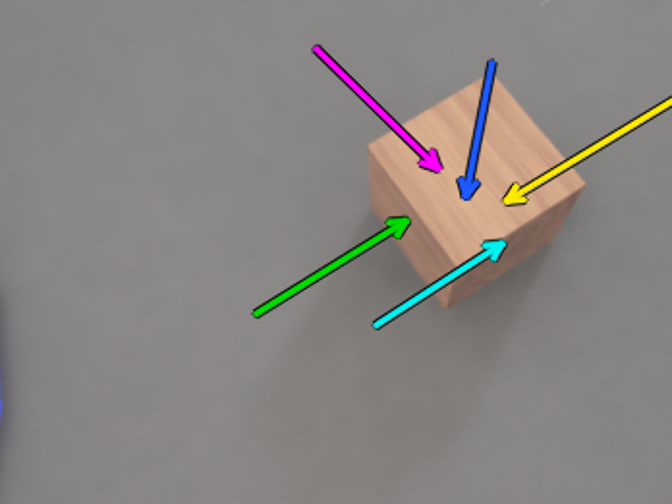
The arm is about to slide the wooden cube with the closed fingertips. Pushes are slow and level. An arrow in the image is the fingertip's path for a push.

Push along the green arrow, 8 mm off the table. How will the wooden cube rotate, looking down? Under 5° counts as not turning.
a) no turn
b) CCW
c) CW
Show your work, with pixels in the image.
The push goes from [256, 313] to [406, 220].
In the image, it goes mostly right.
The center of mass is at [467, 196]. Projected to the push's height, it's at [463, 212].
The push's line passes above the center of mass.
Pushing right, above the center of mass, turns it clockwise.
Answer: c
